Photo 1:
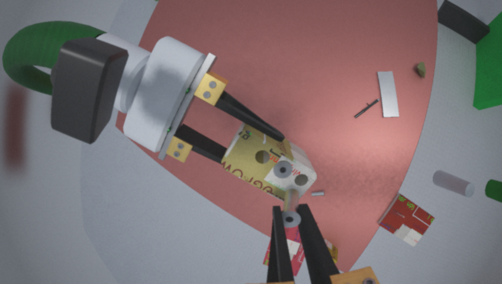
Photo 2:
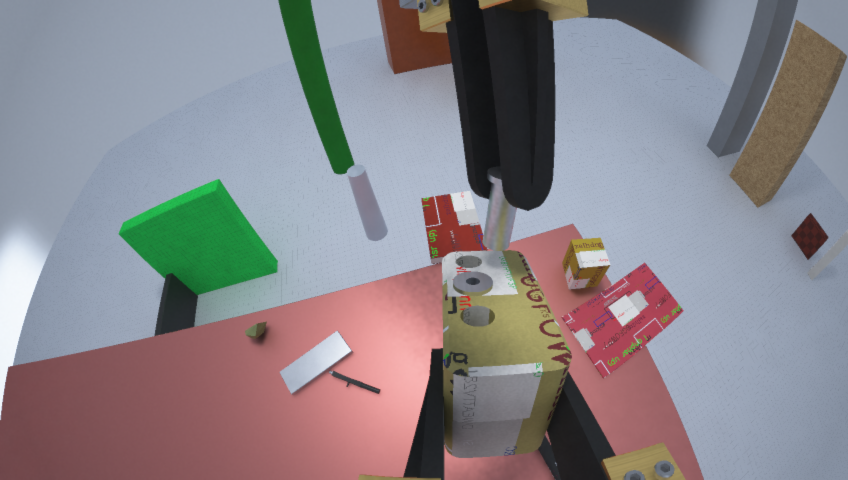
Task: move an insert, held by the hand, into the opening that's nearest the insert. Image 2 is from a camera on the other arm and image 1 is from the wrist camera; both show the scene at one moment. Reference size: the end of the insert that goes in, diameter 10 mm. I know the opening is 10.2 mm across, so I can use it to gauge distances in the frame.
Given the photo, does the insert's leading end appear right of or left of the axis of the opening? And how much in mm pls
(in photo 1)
Left, 9.3 mm
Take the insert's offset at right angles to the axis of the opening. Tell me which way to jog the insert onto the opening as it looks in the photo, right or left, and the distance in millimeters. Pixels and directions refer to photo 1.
Right, 9.3 millimeters
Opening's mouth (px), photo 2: (468, 261)
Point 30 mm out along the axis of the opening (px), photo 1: (309, 204)
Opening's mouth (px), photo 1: (301, 180)
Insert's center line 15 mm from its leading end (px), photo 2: (502, 206)
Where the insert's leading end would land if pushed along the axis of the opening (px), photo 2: (494, 264)
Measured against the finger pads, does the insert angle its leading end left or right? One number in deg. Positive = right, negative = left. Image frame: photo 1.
12
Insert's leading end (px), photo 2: (495, 243)
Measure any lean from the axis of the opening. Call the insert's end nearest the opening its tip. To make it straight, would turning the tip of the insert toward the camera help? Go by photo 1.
Yes
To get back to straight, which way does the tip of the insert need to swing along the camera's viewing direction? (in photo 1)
Toward the camera
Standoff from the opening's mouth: 8.8 mm
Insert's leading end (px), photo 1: (291, 194)
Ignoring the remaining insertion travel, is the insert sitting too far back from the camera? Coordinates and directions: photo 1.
Yes.
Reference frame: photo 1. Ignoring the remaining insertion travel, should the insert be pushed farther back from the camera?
No.
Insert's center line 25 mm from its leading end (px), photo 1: (289, 217)
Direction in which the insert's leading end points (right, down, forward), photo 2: [-0.05, 0.84, 0.54]
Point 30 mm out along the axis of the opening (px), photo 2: (469, 185)
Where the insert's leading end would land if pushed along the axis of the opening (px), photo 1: (290, 187)
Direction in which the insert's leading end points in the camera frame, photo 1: [0.22, -0.31, 0.92]
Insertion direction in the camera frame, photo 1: [0.04, -0.33, 0.94]
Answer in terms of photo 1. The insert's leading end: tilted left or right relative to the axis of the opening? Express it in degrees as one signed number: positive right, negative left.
10
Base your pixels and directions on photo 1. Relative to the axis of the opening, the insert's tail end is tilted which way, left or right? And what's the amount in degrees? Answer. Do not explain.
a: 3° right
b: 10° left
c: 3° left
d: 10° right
b
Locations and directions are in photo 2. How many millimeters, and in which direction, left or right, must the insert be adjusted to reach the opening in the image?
9.9 mm, left
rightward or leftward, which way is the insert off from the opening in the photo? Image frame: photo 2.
rightward
